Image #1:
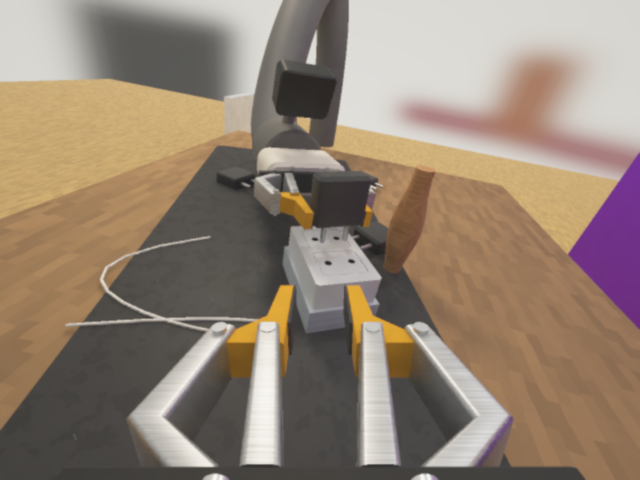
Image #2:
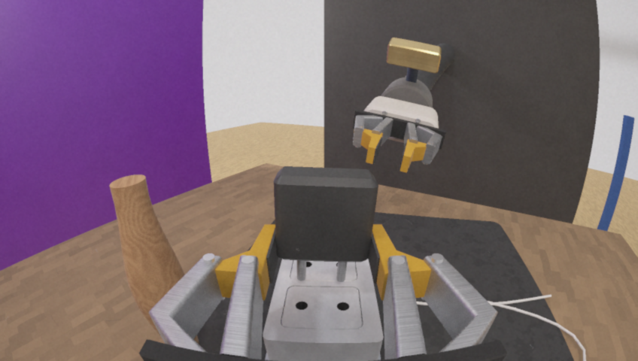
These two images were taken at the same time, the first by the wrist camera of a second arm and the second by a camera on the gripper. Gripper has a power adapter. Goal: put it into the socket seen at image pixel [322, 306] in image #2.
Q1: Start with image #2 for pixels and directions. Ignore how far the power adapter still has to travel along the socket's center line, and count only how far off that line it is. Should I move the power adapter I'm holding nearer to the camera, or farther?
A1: I should move it nearer.

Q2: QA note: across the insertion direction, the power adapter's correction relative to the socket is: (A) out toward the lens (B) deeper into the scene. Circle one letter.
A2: A

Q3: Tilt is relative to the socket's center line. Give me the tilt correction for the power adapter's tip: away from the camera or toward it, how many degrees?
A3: Toward the camera, 2°

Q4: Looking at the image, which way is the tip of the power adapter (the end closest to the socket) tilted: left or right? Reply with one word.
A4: left
